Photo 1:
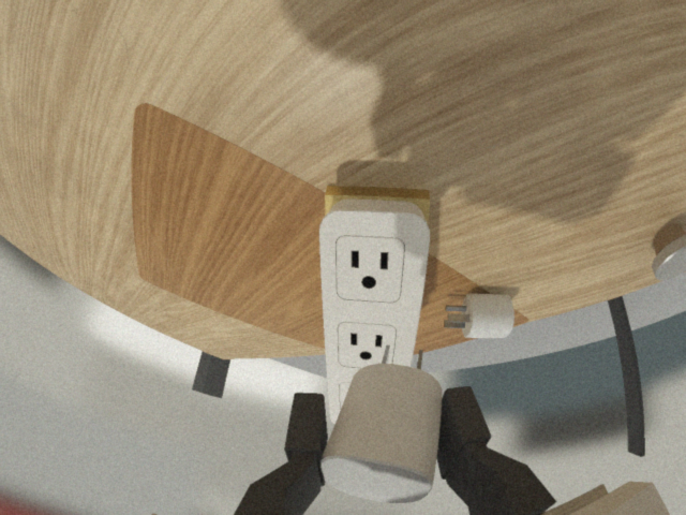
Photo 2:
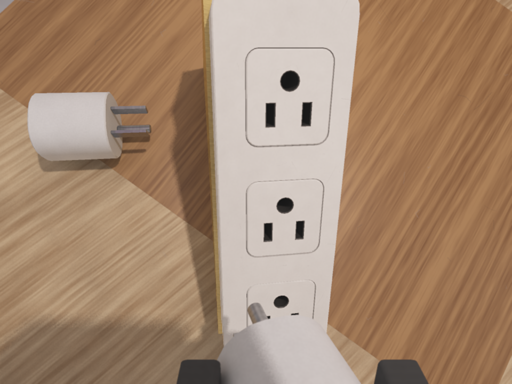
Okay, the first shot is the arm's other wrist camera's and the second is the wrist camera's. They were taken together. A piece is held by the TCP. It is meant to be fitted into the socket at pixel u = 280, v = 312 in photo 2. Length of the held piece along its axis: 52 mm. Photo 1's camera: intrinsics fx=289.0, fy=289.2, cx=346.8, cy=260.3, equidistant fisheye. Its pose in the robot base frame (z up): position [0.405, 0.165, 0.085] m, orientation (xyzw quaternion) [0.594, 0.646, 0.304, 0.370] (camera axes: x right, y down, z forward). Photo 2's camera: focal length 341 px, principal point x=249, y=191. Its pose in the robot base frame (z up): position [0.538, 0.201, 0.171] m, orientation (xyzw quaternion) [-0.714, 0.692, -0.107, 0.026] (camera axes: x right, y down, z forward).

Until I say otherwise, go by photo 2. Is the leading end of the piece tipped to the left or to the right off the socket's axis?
left

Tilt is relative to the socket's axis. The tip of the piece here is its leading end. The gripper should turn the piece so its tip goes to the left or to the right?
So the tip goes to the right.

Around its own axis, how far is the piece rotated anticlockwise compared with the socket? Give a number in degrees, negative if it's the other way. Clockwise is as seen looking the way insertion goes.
0.0

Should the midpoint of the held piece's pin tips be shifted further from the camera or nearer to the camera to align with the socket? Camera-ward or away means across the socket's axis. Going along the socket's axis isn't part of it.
further

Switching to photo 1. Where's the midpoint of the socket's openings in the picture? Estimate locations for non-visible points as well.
x=369, y=270

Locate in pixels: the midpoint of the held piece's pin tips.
x=402, y=361

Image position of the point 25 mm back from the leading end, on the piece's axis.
x=391, y=412

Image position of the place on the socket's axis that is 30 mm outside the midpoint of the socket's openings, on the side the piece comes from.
x=363, y=308

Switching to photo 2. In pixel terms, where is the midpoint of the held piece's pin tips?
x=254, y=323

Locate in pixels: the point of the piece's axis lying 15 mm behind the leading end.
x=269, y=359

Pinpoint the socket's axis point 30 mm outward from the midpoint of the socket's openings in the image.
x=299, y=371

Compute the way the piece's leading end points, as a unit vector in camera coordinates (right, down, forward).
[-0.28, -0.33, 0.90]

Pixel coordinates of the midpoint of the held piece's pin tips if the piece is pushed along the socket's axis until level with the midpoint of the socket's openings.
x=242, y=268

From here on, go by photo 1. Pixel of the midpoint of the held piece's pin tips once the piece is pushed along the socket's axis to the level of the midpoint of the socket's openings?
x=401, y=317
